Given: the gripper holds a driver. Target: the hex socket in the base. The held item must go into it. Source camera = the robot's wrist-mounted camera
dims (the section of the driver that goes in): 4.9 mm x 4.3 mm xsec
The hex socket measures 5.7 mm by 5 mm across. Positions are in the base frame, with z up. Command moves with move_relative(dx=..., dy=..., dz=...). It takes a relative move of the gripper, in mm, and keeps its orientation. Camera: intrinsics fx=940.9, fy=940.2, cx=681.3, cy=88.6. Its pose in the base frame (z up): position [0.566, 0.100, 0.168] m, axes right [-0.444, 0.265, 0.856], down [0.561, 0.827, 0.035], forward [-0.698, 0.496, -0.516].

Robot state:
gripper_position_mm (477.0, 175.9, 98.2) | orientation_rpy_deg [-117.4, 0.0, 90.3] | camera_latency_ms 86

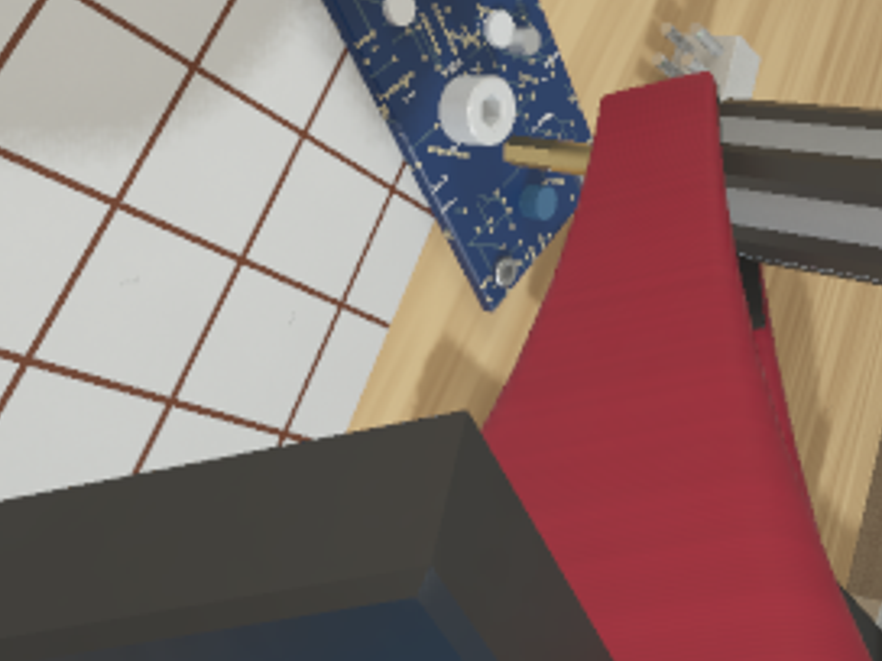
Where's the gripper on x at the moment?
477.0
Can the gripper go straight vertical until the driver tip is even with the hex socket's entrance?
move_relative(dx=0.0, dy=0.0, dz=-11.0)
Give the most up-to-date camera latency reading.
86 ms
